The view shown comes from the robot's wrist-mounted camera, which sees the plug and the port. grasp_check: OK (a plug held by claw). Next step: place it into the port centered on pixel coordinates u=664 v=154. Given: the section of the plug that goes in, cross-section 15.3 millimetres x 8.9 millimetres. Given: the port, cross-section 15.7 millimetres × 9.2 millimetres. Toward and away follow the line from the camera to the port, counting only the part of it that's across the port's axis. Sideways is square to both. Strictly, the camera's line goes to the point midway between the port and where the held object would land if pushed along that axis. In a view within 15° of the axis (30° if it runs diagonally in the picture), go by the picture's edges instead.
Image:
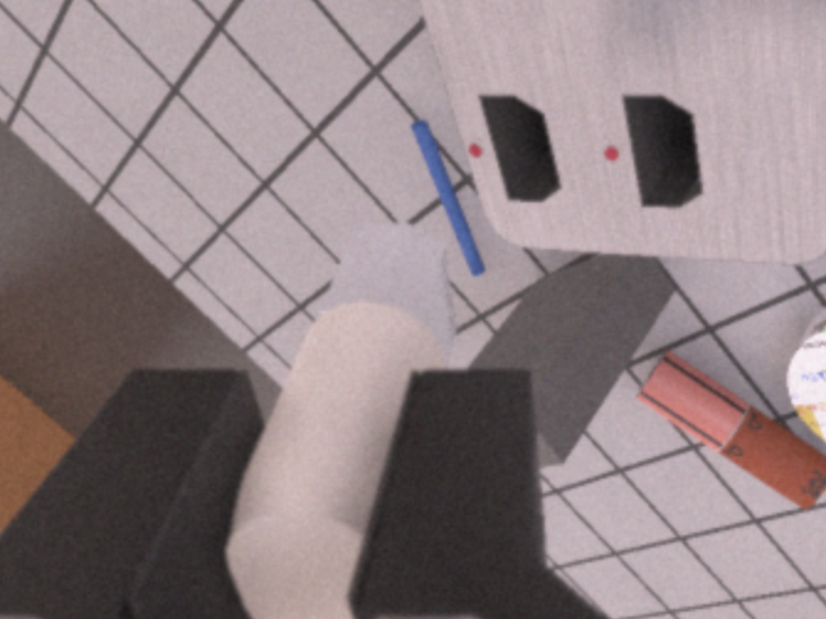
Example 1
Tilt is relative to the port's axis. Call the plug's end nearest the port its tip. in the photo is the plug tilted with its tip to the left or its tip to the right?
left

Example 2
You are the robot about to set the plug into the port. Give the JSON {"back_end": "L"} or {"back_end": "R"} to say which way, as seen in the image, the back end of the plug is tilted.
{"back_end": "R"}

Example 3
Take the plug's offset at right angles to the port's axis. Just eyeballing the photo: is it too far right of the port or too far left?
It's too far left.

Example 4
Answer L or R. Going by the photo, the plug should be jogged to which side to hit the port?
R

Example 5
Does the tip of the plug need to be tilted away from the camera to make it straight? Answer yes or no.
no

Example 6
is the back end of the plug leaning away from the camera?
no

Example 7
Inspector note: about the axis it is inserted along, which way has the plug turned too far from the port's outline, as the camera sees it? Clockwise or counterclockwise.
clockwise

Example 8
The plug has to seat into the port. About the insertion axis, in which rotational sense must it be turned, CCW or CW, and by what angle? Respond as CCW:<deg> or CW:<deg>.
CCW:9
